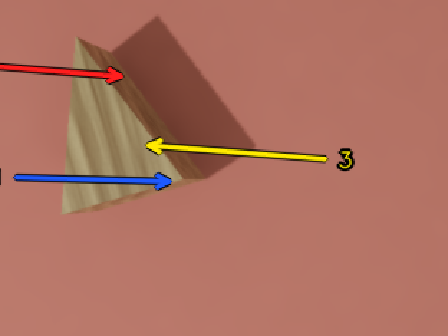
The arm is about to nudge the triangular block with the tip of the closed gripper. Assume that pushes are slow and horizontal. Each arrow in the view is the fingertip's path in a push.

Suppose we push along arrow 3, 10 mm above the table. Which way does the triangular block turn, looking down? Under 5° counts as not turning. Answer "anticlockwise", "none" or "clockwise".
clockwise
